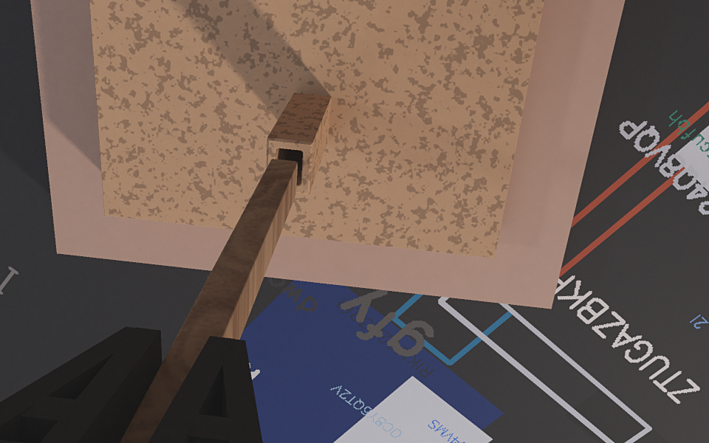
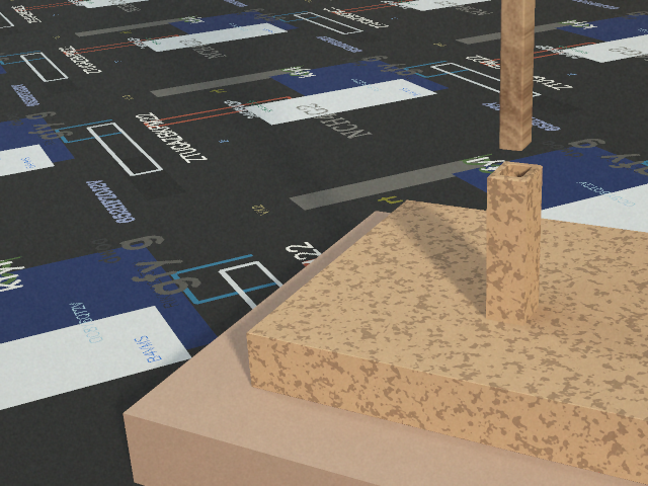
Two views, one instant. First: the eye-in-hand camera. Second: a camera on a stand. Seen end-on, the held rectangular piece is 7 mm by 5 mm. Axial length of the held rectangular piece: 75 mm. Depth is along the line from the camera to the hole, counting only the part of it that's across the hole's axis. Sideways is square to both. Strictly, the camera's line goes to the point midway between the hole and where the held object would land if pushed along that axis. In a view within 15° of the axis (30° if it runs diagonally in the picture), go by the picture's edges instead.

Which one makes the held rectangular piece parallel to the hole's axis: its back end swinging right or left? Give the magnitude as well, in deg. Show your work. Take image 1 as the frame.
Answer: Tip at (283, 177)
50 mm back along its center line: (216, 325)
If it were straight, that would be at (215, 325)
The difference has a component of 0.3 px right
At about 8.28 px/mm, that's 0.3 / 8.28 = 0.0 mm
Its back end leans asin(0.0 / 50) = 0° that way
Final answer: 0°
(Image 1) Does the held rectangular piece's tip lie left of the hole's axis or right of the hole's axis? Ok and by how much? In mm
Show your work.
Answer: Tip at (283, 177), hole at (288, 167)
Gap along the axis ≈ 5.8 mm
Pushed straight in, it lands at (288, 167)
Its miss has a component of 0.1 px left
Scale that way ≈ 5.21 px/mm
Offset = 0.1 / 5.21 = 0.0 mm
Final answer: 0.0 mm
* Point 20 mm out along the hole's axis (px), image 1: (269, 208)
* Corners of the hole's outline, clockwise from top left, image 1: (275, 147), (302, 150), (300, 185), (274, 182)
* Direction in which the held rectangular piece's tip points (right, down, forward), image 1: [0.07, -0.42, 0.91]
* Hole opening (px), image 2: (515, 170)
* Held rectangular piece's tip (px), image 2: (515, 144)
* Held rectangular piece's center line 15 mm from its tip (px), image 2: (516, 76)
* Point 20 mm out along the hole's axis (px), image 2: (516, 79)
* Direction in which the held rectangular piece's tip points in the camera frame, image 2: [0.06, 0.92, 0.40]
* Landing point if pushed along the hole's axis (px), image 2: (514, 170)
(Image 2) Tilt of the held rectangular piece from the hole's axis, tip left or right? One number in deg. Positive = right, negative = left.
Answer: 0
